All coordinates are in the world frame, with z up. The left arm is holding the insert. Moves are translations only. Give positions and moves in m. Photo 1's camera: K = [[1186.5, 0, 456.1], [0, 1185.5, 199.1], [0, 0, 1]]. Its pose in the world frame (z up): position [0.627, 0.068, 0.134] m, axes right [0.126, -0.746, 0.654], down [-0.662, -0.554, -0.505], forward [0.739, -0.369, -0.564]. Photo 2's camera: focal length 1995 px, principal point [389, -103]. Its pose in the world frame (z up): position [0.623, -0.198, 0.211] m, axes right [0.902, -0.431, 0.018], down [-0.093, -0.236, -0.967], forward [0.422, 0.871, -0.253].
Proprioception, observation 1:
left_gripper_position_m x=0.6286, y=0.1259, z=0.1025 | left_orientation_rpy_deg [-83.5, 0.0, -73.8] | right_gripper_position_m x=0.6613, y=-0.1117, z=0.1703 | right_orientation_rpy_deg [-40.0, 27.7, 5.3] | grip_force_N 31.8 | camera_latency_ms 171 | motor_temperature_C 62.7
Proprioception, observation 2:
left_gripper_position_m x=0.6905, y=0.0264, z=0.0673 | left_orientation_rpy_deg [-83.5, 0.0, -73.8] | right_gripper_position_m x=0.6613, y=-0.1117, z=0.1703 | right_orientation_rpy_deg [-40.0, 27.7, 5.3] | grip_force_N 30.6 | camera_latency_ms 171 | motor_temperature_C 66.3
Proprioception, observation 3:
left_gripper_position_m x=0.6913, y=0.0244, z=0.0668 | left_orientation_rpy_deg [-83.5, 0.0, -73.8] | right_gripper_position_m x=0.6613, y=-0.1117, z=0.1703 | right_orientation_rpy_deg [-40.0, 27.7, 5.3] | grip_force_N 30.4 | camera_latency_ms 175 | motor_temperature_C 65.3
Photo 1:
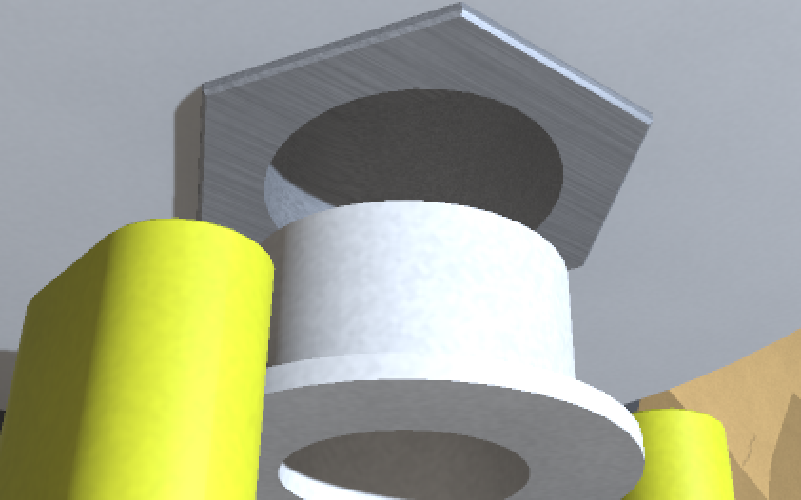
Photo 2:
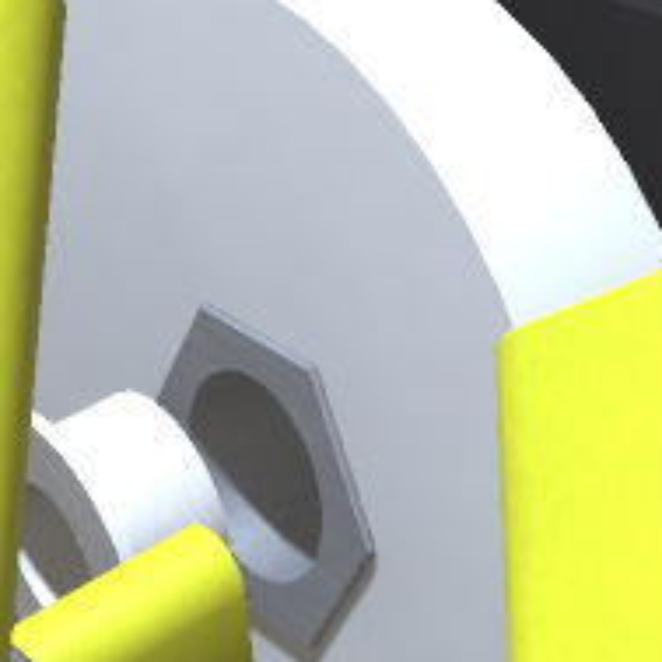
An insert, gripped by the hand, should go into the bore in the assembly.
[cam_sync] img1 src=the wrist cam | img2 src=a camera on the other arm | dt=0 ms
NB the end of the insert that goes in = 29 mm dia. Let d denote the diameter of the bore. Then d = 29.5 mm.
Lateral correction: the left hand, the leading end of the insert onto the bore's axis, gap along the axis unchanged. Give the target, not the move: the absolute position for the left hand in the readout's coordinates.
x=0.6921, y=0.0217, z=0.0658
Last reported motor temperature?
65.3 C
